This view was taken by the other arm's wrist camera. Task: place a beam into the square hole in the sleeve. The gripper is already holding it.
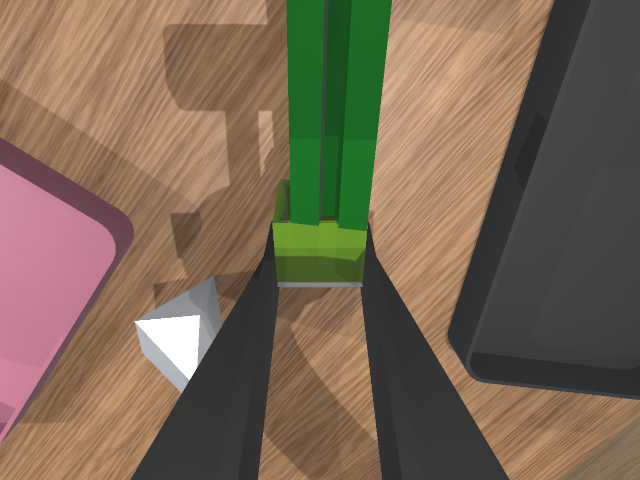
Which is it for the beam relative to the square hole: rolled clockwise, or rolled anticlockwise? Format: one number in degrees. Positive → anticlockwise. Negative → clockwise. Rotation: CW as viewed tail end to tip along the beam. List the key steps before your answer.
Across its tip, its midline runs from [298, 204] to [368, 211]
Matched to the square hole, that would run from [297, 207] to [368, 208]
So it's rolled about 9° clockwise
Answer: -9
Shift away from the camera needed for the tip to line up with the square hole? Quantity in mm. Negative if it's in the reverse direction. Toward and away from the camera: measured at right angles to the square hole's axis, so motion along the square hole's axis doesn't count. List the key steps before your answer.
Tip at [333, 208], square hole at [319, 199]
Gap along the axis ≈ 0.5 mm
Pushed straight in, it lands at [333, 209]
Its miss has a component of 10.2 px nearer to the camera
Scale that way ≈ 1.76 px/mm
Offset = 10.2 / 1.76 = 5.8 mm
Answer: 5.8
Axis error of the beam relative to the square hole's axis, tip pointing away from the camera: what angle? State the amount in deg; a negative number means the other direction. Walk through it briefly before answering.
If it were straight, the beam would be seen about 59° from end-on
It's seen about 60° from end-on
Its tail end leans 60 - 59 = 1° further from the camera, so its tip points nearer to the camera
Answer: -1
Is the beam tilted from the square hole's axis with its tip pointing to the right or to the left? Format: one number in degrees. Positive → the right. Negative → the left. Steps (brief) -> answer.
Tip at [333, 208]
30 mm back along its center line: [338, 99]
If it were straight, that would be at [335, 99]
The difference has a component of 3.1 px to the right
At about 4.2 px/mm, that's 3.1 / 4.2 = 0.7 mm
Its tail end leans asin(0.7 / 30) = 1° that way, so its tip points to the left
Answer: -1
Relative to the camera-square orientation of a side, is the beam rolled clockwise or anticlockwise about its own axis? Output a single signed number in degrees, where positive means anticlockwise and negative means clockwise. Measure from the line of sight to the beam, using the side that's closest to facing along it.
-6
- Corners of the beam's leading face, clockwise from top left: [305, 188], [370, 194], [366, 231], [290, 222]
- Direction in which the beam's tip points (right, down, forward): [-0.02, 0.82, 0.57]
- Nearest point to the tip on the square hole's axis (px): [319, 197]
